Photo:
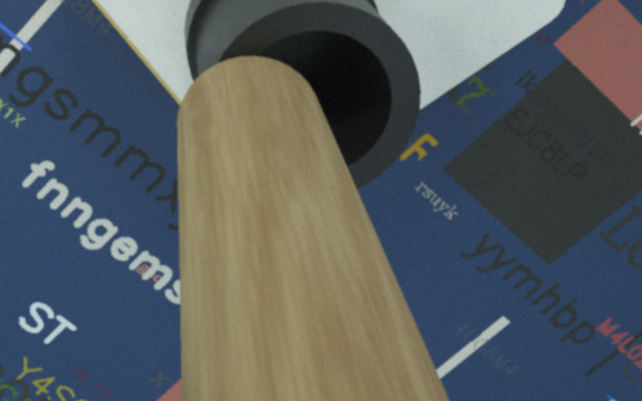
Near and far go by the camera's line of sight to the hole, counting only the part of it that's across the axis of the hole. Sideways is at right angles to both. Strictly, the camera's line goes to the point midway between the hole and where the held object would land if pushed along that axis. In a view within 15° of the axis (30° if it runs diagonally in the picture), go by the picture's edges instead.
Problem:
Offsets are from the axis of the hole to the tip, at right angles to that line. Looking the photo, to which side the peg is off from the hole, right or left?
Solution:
Left

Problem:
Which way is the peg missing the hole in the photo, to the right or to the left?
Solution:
It's missing it to the left.

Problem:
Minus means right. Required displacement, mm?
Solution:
-13.2 mm

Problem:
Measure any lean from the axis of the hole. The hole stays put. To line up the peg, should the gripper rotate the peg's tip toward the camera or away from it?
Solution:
Rotate the tip 2° toward the camera.

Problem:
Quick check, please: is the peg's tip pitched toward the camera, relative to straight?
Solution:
No

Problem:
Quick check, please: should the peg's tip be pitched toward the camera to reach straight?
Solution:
Yes
